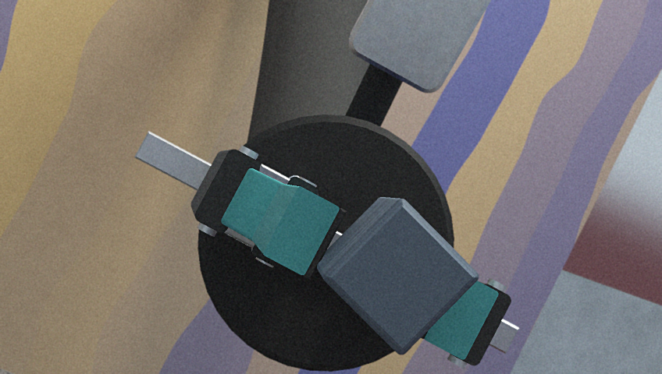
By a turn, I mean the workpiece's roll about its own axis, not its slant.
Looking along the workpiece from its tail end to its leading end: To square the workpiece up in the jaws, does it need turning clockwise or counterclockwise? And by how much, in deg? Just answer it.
clockwise, 16.9°
